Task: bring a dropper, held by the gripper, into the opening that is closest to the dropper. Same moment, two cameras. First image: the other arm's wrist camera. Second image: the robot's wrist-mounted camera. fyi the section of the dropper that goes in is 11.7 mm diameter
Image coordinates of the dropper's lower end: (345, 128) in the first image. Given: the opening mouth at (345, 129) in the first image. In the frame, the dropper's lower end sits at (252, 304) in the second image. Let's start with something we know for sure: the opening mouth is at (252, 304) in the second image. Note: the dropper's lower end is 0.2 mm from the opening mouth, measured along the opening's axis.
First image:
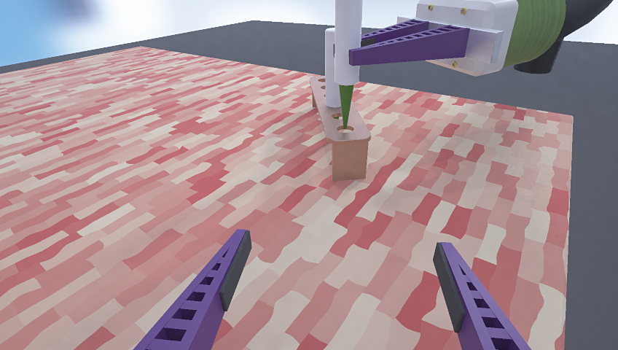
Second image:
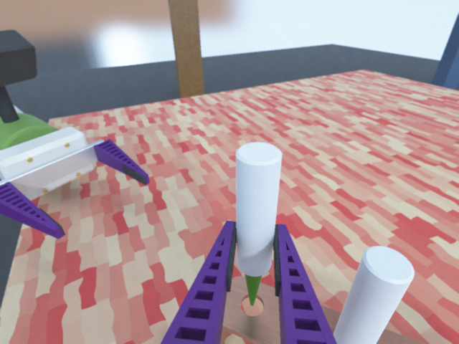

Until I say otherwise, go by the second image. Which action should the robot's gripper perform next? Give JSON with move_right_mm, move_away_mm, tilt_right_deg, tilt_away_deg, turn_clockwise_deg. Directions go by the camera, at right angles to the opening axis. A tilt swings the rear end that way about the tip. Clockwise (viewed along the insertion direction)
{"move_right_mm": 0.1, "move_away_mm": -0.3, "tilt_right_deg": 0, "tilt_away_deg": 0, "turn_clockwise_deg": 0}
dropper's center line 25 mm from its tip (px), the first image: (346, 98)
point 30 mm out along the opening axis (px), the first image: (346, 92)
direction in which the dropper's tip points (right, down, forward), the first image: [0.03, 0.84, 0.54]
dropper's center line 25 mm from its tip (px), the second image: (253, 277)
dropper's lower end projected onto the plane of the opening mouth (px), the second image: (252, 304)
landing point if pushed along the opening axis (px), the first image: (345, 129)
